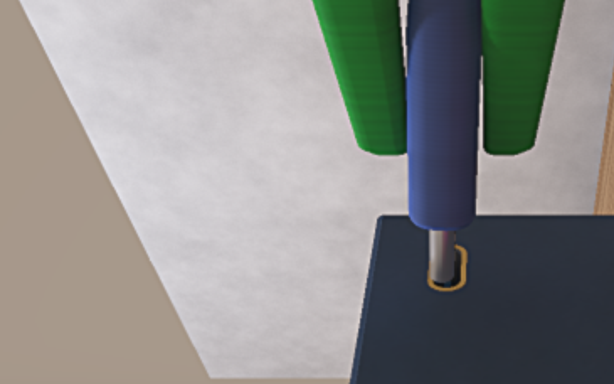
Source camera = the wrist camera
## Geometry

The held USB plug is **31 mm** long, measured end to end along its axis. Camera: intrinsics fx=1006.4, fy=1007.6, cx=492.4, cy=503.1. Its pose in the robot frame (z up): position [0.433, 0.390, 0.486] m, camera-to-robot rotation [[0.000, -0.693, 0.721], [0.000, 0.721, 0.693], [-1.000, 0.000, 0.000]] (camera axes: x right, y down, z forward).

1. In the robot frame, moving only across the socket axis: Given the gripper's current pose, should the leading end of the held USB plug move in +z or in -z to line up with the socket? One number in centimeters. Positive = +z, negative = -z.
0.0

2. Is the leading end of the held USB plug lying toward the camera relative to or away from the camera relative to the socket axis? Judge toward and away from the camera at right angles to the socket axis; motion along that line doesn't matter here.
Toward

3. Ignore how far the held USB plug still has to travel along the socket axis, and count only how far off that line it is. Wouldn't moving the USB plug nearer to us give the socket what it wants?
No

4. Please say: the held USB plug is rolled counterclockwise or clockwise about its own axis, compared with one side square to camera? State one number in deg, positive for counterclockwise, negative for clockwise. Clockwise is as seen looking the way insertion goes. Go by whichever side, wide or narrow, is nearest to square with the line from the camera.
-1.7

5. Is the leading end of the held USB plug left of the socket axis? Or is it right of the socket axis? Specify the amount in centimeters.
Left, 0.1 cm

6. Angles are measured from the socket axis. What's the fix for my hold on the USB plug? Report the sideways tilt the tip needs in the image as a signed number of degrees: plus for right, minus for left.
2.5°

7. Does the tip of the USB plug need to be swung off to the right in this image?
Yes.

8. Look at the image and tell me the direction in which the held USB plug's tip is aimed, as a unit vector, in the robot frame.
[0.00, 1.00, 0.04]

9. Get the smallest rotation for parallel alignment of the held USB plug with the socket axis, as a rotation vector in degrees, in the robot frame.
[-3, 0, 0]
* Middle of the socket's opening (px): (447, 267)
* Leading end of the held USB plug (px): (442, 263)
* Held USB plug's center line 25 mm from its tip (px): (445, 12)
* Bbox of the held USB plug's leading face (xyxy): [429, 243, 455, 283]
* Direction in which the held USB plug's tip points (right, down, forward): [-0.04, 0.72, 0.69]
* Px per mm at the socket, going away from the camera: 4.6
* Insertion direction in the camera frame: [0.00, 0.72, 0.69]
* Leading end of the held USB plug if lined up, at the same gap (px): (446, 232)
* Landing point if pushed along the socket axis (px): (444, 298)
